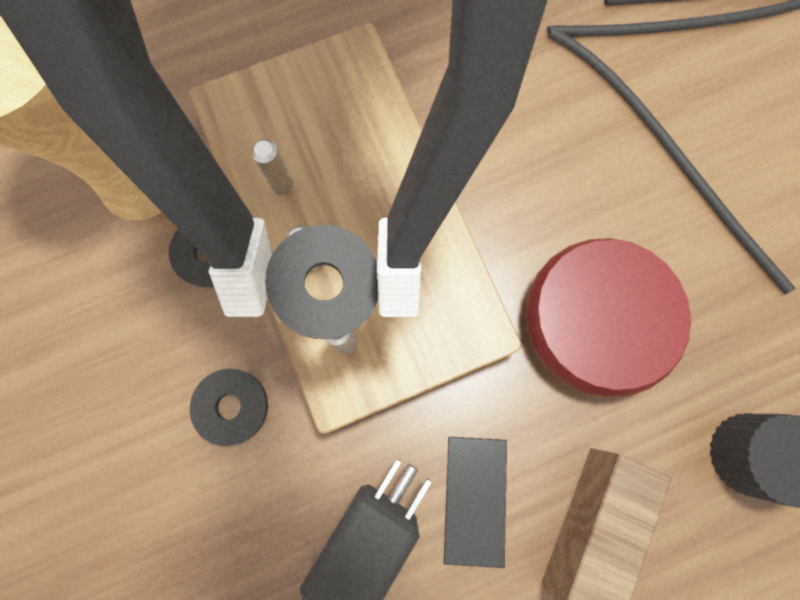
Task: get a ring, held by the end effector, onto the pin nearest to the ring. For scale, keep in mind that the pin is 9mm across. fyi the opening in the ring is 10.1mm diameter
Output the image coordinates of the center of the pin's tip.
(336, 330)
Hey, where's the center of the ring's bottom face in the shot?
(323, 283)
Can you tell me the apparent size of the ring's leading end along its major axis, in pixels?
112 px
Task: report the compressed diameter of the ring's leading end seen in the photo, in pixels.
109 px
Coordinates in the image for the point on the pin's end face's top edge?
(336, 321)
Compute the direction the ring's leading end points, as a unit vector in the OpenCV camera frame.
[-0.14, 0.12, 0.98]
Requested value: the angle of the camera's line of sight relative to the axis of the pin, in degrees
10°
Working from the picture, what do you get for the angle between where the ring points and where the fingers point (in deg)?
35°
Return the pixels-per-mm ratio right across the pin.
3.1
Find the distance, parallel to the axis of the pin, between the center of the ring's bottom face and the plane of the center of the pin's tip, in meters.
Can't tell exactly when looking along the axis: probably 0.0260 to 0.0450 m. A look from the side would help.
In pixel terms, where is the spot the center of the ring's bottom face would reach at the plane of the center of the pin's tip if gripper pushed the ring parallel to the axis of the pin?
(336, 304)
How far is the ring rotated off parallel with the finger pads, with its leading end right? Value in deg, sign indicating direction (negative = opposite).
-8
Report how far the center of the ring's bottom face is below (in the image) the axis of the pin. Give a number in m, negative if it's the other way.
-0.0086
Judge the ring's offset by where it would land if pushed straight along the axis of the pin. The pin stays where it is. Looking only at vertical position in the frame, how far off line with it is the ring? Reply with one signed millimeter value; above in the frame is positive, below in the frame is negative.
+8.6 mm
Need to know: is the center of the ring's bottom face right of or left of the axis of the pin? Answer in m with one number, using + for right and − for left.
0.0001
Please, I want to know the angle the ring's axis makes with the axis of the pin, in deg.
9°
